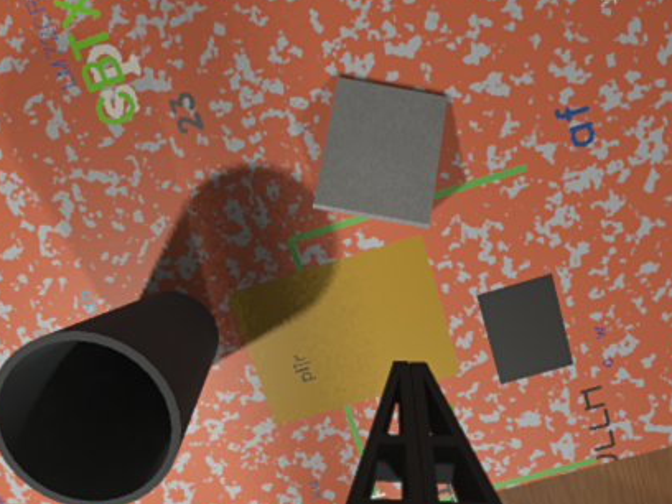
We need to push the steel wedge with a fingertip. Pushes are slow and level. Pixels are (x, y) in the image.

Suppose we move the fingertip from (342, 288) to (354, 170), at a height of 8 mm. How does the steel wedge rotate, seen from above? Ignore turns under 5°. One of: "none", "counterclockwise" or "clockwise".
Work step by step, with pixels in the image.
In the image, it goes mostly up.
The center of mass is at (378, 168).
The push's line passes left of the center of mass.
Pushing up, left of the center of mass, turns it clockwise.
Answer: clockwise
